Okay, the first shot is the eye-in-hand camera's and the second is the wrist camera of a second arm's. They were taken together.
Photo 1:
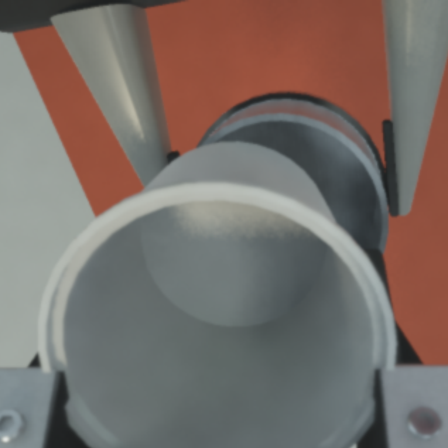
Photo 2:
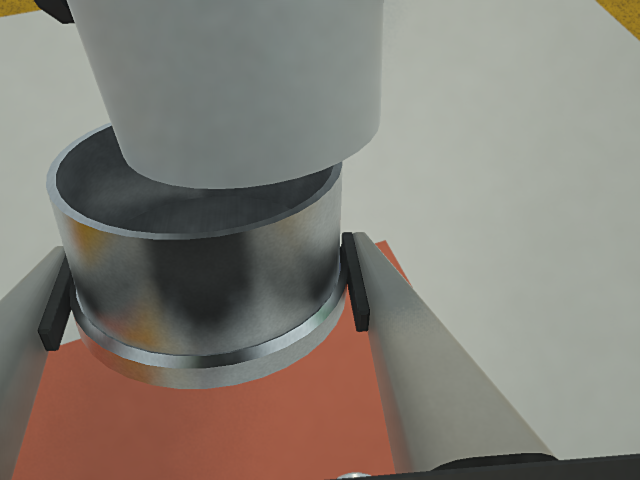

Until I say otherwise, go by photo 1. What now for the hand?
Swing the gripped beaker's tail end 5 degrees left, pivoting on its leading end. Move the gripped beaker 0.73 cm right and 0.41 cm closer to the camera. Then slide it straight in.
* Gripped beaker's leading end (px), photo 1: [234, 242]
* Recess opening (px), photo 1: [278, 227]
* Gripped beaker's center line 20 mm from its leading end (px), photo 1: [229, 280]
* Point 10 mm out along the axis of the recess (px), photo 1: [274, 244]
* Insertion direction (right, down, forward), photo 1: [0.09, -0.46, 0.88]
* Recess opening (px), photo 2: [199, 158]
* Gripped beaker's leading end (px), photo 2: [252, 125]
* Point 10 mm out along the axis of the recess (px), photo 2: [192, 95]
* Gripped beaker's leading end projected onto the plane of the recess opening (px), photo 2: [254, 155]
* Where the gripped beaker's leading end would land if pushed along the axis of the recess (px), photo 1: [238, 234]
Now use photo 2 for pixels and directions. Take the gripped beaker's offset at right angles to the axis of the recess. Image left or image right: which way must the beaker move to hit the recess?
Image left
